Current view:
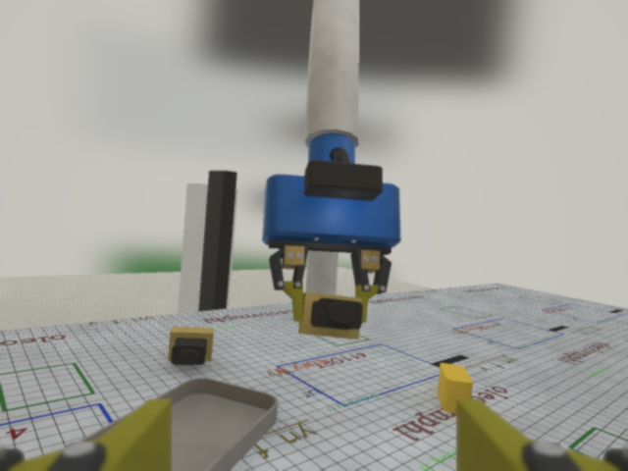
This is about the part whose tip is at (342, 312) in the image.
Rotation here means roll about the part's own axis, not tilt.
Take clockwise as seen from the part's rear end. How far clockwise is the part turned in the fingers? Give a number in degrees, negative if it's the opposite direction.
-4
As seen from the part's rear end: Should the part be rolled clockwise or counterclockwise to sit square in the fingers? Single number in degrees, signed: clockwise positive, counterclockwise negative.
4
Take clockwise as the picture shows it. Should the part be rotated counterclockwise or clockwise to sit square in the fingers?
Counterclockwise
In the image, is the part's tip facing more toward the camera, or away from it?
Toward
